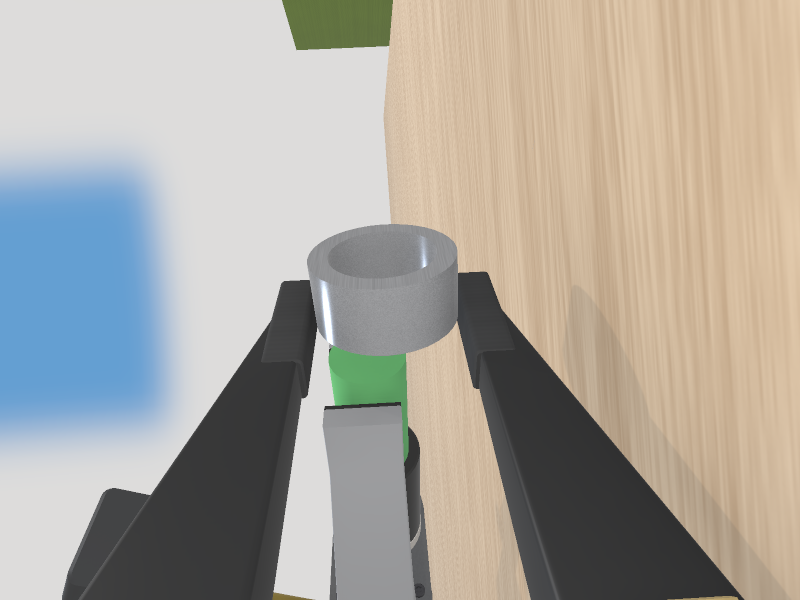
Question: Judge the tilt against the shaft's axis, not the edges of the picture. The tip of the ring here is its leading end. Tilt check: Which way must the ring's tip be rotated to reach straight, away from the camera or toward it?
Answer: The tip must be rotated 7° away from the camera.
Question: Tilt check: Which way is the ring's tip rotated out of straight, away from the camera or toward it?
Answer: The tip is rotated 7° toward the camera.
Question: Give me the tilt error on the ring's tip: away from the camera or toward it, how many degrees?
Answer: Toward the camera, 7°
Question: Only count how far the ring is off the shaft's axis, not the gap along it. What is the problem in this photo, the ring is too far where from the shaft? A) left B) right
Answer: B
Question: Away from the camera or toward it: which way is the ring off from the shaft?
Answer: toward
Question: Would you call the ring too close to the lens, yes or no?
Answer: Yes
